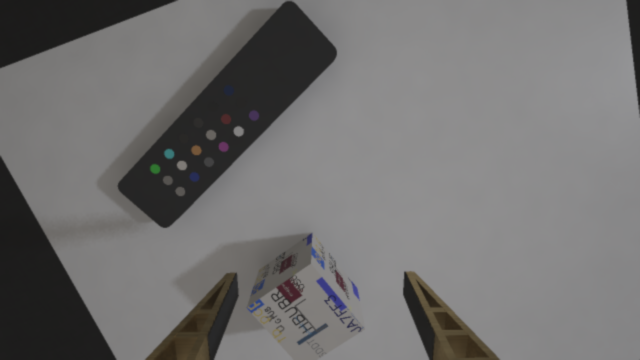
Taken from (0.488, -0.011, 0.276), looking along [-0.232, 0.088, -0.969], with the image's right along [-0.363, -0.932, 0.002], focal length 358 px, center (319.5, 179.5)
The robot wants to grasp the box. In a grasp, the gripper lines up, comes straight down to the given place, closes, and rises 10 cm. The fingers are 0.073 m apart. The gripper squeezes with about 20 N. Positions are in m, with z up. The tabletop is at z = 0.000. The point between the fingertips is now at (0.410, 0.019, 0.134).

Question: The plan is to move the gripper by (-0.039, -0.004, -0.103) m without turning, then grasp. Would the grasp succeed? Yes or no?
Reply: No
